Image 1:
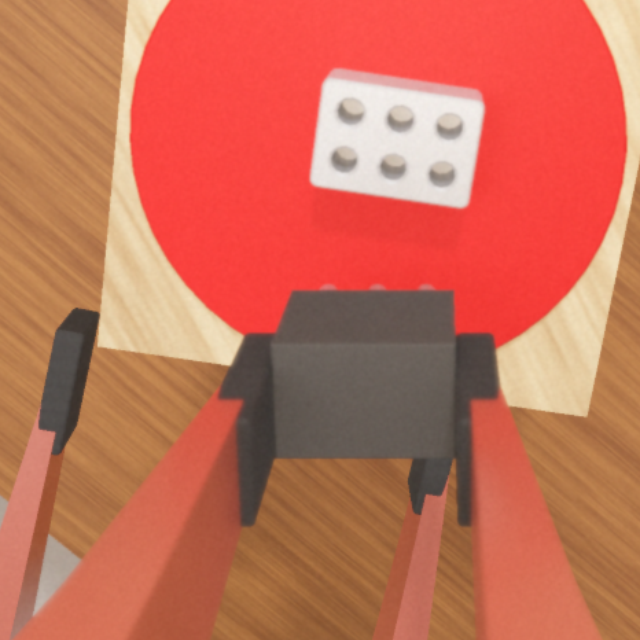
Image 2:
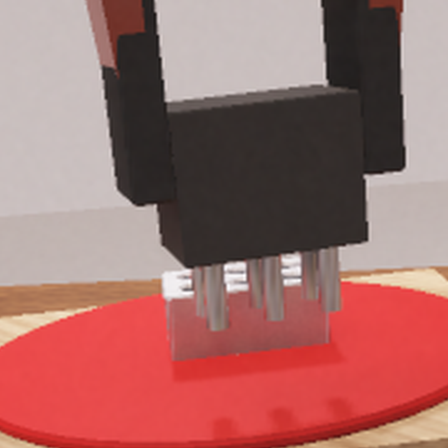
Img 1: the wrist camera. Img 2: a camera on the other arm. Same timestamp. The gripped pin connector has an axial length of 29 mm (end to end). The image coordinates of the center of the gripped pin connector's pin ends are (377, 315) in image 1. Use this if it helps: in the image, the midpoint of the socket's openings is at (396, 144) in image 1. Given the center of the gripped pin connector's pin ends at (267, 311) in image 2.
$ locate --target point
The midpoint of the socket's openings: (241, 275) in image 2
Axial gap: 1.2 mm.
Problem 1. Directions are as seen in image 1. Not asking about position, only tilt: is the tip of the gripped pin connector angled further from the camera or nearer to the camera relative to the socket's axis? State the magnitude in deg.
0 deg
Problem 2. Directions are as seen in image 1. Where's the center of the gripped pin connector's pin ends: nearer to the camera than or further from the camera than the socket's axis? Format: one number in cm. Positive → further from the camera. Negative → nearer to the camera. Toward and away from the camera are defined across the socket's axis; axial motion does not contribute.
2.89
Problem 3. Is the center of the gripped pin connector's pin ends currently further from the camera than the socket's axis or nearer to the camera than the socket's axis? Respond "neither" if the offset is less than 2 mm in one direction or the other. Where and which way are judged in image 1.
further
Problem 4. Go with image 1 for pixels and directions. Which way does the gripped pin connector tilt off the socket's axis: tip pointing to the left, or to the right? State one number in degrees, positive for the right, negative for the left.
0
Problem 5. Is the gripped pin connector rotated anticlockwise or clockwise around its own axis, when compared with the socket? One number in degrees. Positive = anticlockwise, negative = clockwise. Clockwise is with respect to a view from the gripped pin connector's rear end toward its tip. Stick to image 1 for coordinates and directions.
9
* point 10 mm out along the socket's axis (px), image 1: (393, 160)
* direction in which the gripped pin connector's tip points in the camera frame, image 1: [0.00, -0.21, 0.98]
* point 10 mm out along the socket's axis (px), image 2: (235, 215)
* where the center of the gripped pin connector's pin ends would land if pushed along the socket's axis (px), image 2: (268, 320)
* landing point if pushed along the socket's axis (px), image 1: (378, 312)
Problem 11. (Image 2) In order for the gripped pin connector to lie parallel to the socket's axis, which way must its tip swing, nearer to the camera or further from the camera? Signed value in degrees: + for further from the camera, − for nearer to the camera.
0
